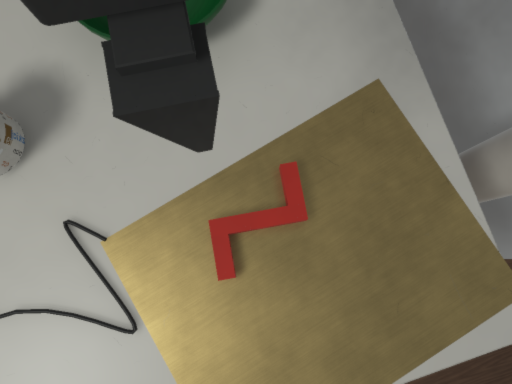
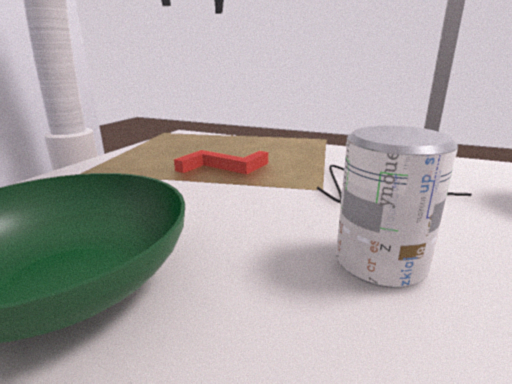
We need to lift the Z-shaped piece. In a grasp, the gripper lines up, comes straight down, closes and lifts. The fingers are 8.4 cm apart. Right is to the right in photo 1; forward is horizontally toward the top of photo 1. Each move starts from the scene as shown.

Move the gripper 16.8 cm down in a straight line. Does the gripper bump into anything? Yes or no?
No

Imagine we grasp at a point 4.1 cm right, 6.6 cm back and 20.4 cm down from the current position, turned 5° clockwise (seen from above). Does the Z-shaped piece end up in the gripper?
Yes.

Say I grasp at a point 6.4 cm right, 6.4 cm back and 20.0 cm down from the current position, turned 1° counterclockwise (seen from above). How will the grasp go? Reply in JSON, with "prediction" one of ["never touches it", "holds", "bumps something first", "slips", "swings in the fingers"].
{"prediction": "holds"}

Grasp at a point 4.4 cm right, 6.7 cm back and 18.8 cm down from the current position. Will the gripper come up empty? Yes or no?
Yes

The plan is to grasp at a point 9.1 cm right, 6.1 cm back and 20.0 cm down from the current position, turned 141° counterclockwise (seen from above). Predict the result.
It slips out as the fingers close.

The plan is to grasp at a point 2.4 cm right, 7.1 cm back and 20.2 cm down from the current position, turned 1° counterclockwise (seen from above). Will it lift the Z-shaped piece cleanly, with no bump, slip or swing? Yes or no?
Yes

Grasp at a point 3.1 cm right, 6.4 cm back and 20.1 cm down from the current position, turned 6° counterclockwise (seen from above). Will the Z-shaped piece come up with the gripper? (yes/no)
yes

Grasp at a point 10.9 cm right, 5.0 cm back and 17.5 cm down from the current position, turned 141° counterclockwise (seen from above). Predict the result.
The fingers miss it, and close on air.

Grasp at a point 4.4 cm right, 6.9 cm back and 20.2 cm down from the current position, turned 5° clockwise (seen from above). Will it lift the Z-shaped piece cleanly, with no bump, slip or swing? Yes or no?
Yes

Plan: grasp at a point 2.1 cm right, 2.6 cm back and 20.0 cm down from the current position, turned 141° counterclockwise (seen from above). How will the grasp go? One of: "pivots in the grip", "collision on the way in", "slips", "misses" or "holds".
collision on the way in
